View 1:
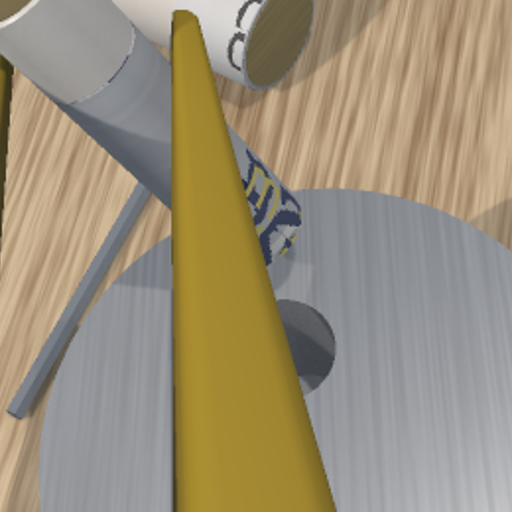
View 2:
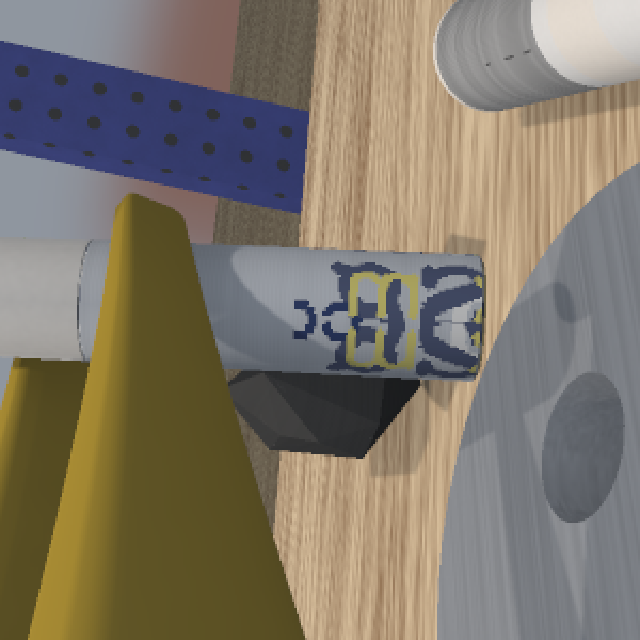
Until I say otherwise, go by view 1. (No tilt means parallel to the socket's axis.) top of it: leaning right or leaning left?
left
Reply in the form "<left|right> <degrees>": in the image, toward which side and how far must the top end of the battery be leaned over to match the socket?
right 18
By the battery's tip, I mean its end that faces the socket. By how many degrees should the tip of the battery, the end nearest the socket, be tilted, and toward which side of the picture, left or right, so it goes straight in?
18° to the left
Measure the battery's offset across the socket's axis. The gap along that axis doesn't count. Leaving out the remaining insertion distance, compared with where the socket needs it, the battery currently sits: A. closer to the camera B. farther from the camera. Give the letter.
B
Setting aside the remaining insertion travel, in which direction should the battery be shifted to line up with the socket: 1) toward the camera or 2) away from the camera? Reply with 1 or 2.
1
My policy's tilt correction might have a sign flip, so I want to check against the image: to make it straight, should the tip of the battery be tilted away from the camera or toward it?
The tip should be tilted away from the camera.
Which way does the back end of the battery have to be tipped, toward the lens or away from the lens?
Toward the lens
